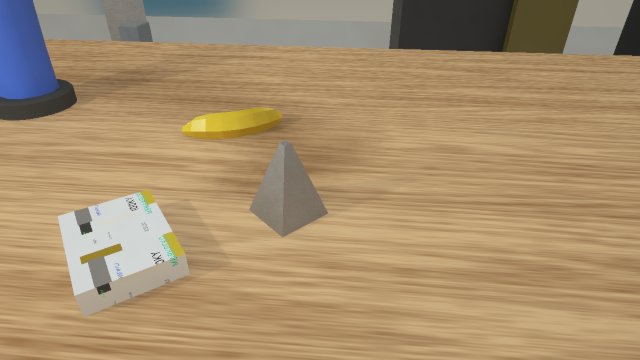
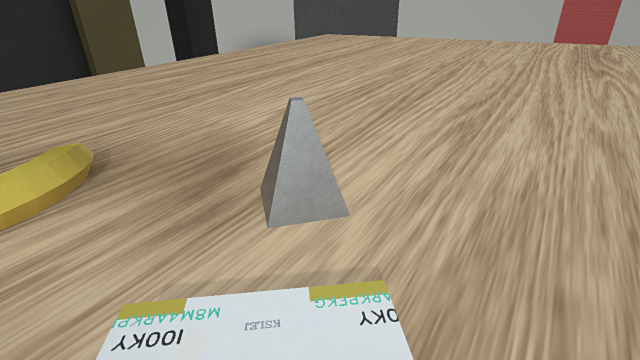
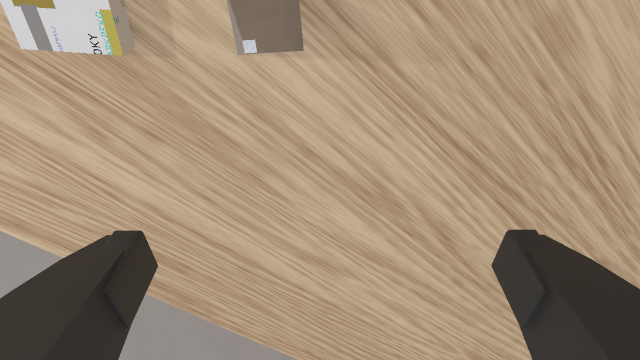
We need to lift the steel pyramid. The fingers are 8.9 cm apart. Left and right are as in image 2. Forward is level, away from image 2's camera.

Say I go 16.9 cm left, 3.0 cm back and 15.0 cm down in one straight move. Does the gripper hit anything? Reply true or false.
false
